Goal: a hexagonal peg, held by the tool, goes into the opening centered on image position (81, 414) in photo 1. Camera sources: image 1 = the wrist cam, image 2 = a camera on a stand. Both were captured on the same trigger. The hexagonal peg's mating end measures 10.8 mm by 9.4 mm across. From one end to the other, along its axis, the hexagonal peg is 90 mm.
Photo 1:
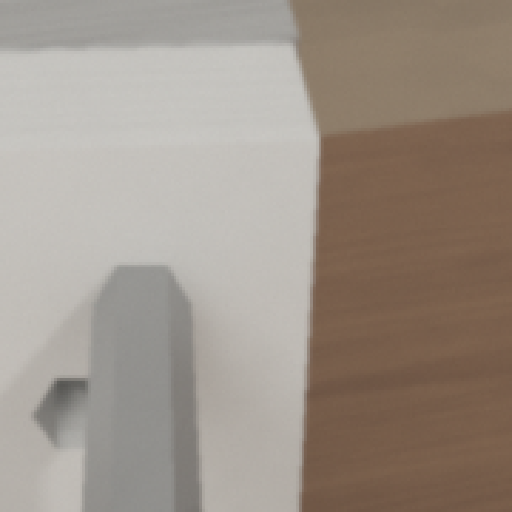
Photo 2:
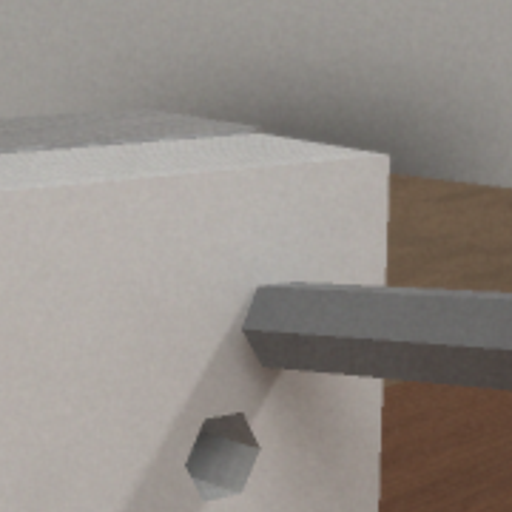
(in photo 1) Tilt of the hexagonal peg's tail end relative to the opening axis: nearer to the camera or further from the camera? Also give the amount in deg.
7 degrees nearer
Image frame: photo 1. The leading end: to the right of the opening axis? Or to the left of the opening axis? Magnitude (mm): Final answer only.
7.7 mm right
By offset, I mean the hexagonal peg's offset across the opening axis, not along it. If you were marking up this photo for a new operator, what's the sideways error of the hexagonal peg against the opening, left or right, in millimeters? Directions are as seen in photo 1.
Right, 7.7 mm
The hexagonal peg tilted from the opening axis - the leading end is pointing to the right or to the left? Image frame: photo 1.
Right
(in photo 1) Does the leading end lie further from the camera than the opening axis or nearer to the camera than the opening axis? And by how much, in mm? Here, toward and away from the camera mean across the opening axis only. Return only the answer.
14.6 mm nearer
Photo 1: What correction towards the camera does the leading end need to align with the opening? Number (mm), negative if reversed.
-14.6
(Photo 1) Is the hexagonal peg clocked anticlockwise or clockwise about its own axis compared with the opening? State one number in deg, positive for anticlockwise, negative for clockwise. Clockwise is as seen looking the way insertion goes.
-1
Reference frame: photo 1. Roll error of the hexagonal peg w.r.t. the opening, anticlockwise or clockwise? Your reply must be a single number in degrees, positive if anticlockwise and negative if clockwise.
-1
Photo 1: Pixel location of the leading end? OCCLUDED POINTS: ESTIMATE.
[142, 302]
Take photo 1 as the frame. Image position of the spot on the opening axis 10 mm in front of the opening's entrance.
[84, 466]
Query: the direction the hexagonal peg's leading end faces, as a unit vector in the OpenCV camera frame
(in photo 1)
[0.00, -0.53, 0.85]
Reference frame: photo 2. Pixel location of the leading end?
[275, 323]
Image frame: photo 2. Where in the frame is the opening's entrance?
[223, 456]
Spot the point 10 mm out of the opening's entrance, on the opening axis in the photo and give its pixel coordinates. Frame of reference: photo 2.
[280, 475]
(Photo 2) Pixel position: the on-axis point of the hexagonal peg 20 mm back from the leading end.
[388, 332]
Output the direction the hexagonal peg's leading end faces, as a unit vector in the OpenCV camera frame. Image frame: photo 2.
[-0.67, -0.08, 0.73]
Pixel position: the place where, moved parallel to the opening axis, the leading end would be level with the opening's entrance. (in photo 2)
[270, 322]
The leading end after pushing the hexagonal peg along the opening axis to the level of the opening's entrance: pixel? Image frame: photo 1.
[141, 298]
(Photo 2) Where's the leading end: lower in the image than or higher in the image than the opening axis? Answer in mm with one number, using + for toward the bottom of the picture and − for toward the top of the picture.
-16.5
